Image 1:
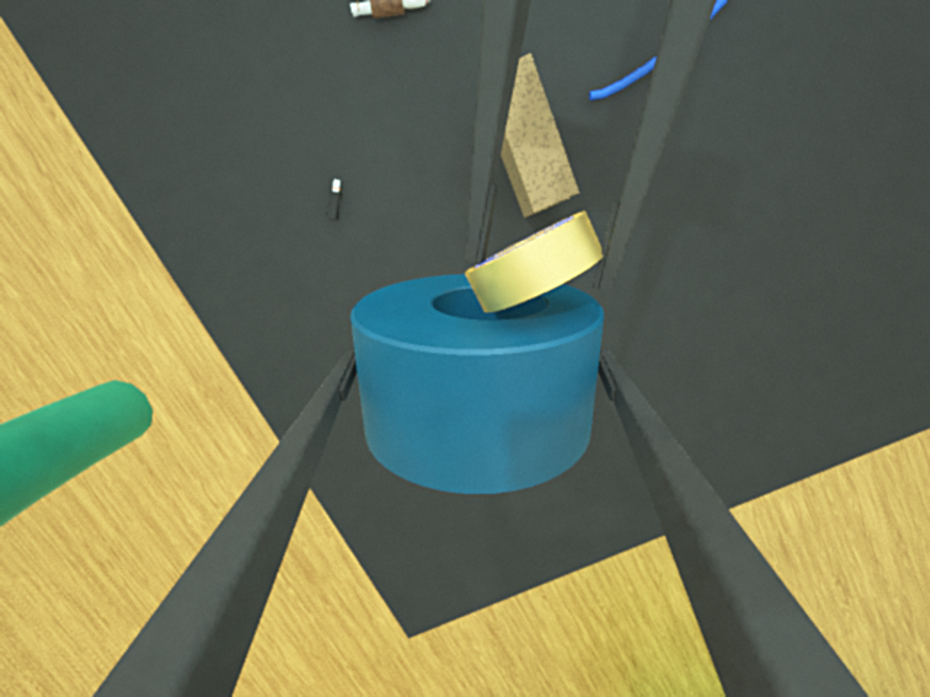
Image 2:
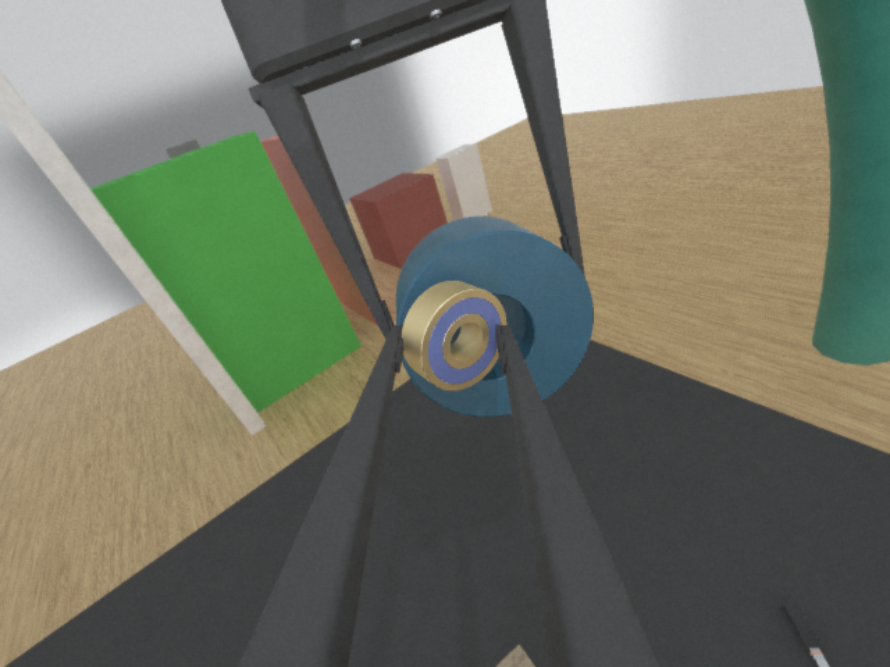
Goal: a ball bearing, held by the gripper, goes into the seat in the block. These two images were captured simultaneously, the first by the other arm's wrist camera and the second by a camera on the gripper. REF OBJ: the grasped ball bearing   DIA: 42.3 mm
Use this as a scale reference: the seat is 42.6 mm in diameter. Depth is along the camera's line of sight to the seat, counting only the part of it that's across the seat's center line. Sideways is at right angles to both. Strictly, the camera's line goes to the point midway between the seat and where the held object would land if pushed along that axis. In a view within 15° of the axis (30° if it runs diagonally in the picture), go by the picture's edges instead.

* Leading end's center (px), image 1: (541, 282)
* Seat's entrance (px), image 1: (489, 300)
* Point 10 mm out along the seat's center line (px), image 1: (489, 274)
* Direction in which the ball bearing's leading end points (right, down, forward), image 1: [0.46, 0.87, 0.18]
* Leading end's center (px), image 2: (445, 330)
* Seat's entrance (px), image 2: (488, 339)
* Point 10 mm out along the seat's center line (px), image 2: (493, 348)
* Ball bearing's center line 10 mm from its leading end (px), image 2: (460, 338)
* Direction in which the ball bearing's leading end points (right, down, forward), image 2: [-0.57, -0.31, 0.76]
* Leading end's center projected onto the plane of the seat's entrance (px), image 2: (442, 320)
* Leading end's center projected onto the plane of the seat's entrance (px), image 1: (539, 314)
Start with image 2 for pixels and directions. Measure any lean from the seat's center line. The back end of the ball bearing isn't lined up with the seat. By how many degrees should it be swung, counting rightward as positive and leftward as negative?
-26°
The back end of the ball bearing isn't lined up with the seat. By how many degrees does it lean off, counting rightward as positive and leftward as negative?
+26°
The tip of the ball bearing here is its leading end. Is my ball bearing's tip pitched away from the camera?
No.
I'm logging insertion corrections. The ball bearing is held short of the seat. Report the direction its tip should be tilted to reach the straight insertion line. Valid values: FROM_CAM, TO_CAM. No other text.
FROM_CAM
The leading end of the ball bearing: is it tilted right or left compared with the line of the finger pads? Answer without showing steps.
Left
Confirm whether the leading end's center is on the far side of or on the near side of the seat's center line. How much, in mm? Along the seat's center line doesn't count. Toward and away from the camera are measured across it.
Near side, 17.4 mm
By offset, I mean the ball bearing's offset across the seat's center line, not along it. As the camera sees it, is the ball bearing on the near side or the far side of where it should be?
the near side
